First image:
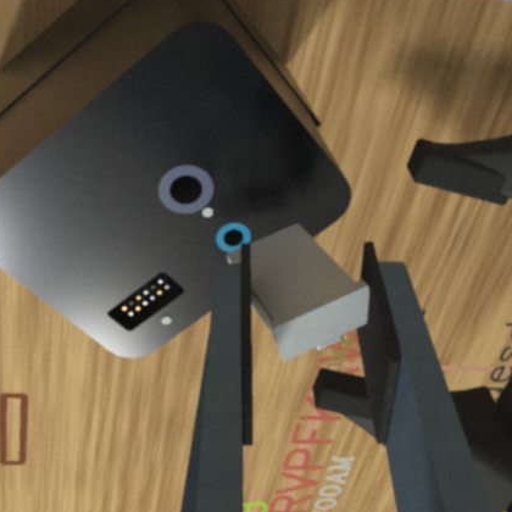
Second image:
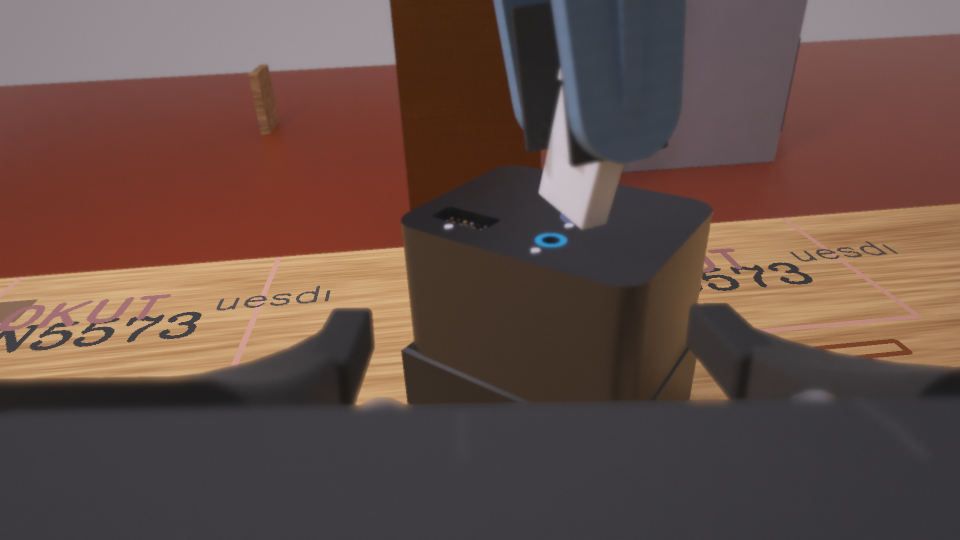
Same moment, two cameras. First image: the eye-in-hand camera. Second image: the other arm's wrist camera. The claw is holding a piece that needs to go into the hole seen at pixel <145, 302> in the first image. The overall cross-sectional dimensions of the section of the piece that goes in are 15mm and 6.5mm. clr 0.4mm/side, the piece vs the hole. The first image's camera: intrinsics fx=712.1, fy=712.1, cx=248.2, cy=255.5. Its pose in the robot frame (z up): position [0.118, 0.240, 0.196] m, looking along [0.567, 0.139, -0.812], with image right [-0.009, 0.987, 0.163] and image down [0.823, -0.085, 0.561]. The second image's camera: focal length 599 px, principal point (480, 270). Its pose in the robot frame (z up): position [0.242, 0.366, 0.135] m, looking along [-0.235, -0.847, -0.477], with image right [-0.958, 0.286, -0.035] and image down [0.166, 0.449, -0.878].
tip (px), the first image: (266, 251)
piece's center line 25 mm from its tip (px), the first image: (322, 319)
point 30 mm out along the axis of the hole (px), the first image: (153, 409)
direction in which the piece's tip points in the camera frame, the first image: [-0.34, -0.44, 0.83]
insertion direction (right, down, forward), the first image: [-0.16, -0.56, 0.81]
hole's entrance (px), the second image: (465, 218)
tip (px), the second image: (571, 208)
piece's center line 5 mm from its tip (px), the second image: (576, 187)
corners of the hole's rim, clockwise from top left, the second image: (430, 216), (449, 206), (501, 219), (483, 230)
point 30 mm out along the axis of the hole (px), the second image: (459, 88)
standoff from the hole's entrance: 9 mm
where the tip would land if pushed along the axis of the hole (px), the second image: (569, 248)
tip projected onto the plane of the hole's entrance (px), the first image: (258, 226)
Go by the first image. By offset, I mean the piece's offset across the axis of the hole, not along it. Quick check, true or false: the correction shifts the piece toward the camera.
False
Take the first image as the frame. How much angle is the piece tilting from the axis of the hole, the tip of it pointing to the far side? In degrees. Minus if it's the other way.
+5
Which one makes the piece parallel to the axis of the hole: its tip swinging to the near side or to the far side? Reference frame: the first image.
near side
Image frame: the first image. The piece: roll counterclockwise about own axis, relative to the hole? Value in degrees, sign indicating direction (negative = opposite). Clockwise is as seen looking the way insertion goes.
-23
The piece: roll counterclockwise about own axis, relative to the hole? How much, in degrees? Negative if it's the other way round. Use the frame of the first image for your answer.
-23
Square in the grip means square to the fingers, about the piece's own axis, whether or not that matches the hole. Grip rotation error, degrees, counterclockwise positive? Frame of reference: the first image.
+15°
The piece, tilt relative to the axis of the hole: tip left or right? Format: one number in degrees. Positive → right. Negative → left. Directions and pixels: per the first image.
-11
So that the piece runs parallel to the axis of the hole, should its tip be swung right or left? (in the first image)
right
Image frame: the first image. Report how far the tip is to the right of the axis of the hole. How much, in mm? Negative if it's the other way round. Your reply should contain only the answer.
+25
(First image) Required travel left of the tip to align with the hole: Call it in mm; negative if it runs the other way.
+25
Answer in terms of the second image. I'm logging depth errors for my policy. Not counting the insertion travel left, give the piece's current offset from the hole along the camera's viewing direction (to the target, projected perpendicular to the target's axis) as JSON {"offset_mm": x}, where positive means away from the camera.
{"offset_mm": -17}
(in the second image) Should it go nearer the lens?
No
